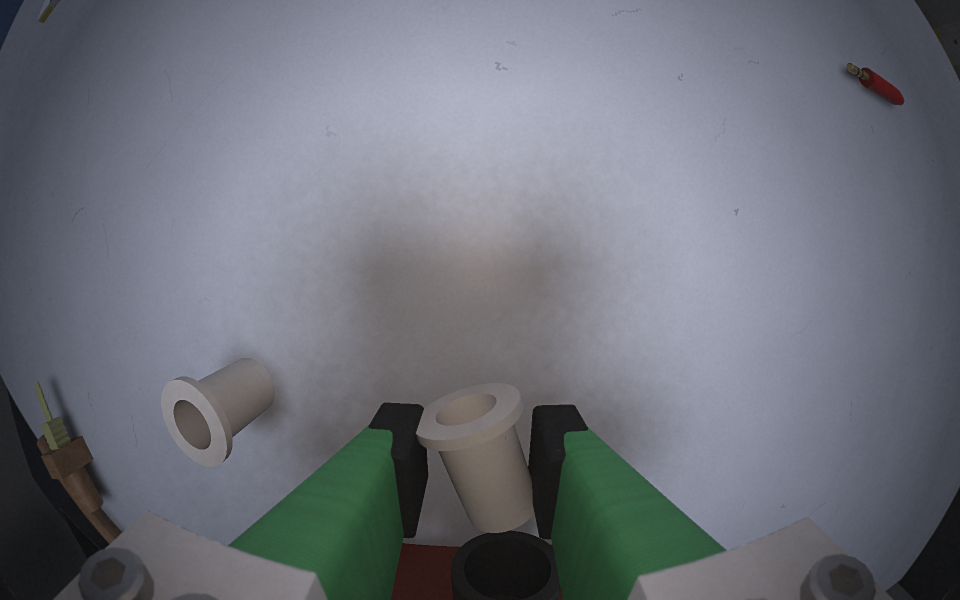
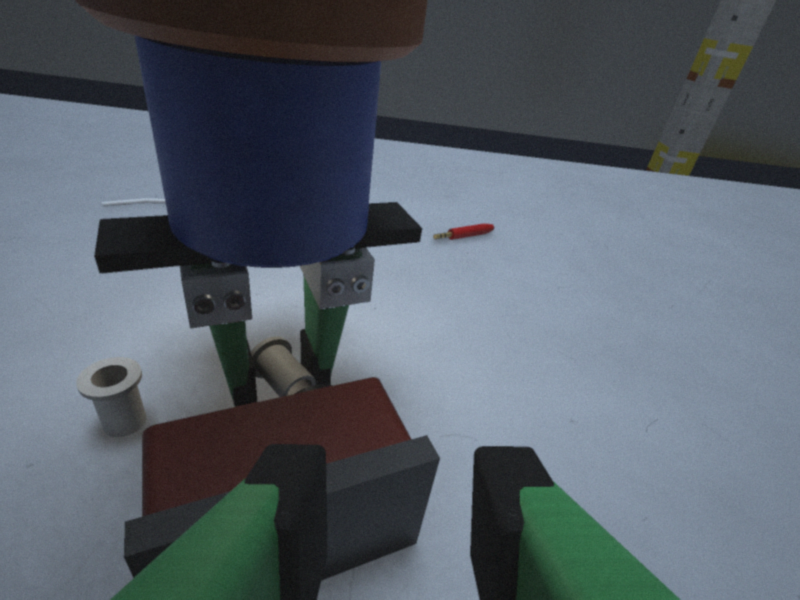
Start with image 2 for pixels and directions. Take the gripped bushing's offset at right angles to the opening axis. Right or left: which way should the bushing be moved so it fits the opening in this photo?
right

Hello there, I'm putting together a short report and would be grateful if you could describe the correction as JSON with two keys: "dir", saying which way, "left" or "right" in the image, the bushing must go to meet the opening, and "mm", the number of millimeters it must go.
{"dir": "right", "mm": 2.3}

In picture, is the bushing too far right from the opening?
No

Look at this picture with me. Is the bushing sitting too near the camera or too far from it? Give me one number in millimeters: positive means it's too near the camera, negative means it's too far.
-4.2 mm

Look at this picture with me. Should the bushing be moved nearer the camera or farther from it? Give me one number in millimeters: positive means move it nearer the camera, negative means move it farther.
+4.2 mm

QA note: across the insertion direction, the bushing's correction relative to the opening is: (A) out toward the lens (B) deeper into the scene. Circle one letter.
A

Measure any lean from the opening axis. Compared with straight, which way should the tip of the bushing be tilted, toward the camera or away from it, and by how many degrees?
Toward the camera, 4°

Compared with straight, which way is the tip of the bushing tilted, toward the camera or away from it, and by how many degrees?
Away from the camera, 4°

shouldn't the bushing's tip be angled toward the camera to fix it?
yes

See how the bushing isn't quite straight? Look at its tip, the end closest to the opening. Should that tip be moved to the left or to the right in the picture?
Left

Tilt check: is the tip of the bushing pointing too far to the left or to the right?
right
